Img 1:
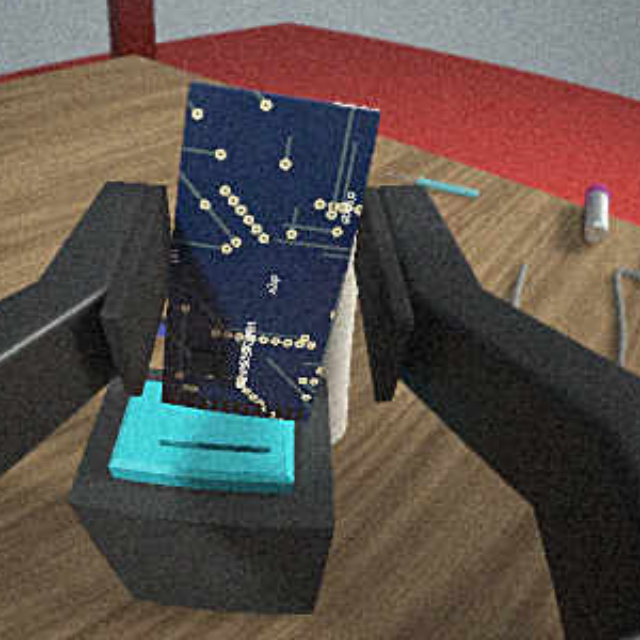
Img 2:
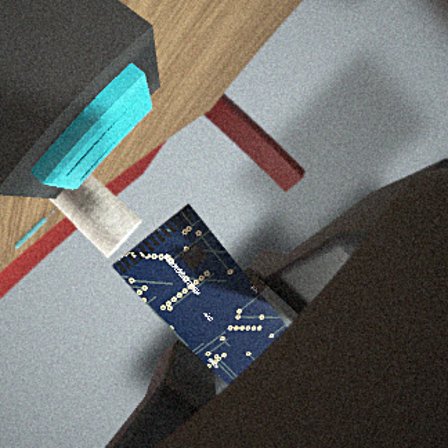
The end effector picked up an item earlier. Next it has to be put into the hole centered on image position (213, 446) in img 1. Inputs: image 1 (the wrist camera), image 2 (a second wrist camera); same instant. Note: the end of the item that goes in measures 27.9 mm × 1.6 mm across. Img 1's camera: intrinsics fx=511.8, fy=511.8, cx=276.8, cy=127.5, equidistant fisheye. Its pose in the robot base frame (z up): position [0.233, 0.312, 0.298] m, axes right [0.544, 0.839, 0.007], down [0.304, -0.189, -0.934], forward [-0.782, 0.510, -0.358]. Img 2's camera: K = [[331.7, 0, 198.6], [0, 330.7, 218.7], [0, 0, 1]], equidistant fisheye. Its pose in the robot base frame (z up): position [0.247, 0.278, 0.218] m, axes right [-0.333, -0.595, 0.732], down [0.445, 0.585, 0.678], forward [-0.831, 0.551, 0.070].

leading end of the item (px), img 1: [234, 412]
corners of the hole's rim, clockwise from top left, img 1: [159, 438], [270, 446], [269, 452], [157, 444]
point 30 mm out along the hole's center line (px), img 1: [203, 371]
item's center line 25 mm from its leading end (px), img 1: [252, 307]
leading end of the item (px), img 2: [149, 234]
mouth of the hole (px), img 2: [96, 143]
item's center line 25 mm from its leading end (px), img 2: [204, 297]
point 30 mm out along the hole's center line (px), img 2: [163, 205]
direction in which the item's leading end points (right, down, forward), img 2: [-0.61, -0.76, -0.21]
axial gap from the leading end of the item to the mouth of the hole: 33 mm
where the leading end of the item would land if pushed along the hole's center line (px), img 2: [66, 155]
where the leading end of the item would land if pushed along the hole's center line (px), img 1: [241, 491]

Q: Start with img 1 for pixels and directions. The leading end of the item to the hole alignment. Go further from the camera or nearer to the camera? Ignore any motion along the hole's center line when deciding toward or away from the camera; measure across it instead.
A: further

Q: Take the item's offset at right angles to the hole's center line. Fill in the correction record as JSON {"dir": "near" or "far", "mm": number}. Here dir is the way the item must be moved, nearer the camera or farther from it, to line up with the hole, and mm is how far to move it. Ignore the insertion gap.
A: {"dir": "far", "mm": 14}

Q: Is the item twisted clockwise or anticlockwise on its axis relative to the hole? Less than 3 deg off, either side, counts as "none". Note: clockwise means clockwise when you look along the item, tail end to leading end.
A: none

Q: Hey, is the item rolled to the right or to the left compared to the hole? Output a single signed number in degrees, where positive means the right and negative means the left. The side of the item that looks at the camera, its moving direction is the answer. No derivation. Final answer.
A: 1

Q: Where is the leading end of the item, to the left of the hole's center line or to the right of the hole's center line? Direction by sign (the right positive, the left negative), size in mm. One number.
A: 5

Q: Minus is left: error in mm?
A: 5 mm

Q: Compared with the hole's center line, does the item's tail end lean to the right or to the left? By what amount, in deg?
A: 10 deg right

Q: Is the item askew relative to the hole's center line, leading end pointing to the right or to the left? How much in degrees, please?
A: 10 deg left

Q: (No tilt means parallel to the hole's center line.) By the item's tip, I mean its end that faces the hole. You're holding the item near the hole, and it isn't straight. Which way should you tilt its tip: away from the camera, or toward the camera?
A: away

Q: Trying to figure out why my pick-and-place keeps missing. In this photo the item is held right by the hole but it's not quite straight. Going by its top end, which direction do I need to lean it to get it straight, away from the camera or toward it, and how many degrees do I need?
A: Toward the camera, 7°

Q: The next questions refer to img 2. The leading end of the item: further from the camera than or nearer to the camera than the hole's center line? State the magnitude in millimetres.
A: 13 mm nearer
